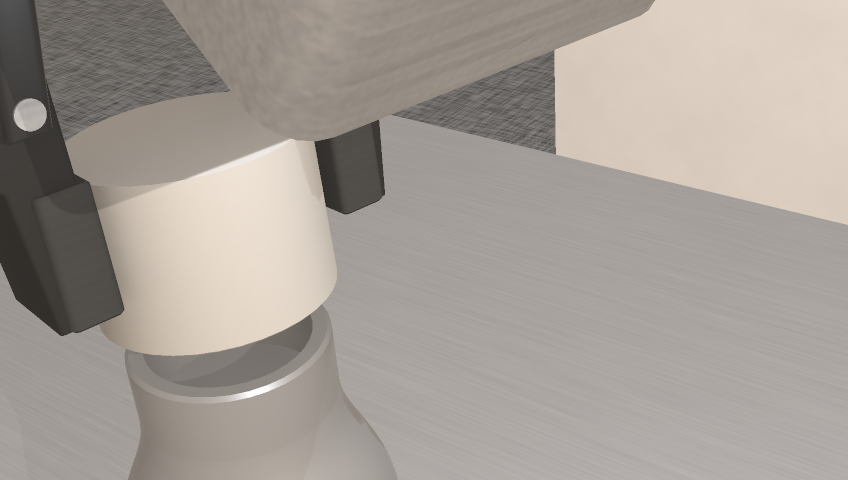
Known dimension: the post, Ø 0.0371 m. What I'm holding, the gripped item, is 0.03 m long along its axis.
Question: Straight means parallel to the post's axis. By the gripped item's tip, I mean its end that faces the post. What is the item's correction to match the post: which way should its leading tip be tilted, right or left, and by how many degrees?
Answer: Left, 2 degrees
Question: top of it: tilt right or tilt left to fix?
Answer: right
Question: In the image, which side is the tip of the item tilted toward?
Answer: Right
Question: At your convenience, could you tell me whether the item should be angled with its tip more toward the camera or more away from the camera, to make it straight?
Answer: Away
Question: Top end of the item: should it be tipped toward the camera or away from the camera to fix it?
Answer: toward
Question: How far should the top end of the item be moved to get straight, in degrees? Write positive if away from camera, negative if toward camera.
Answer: -5°
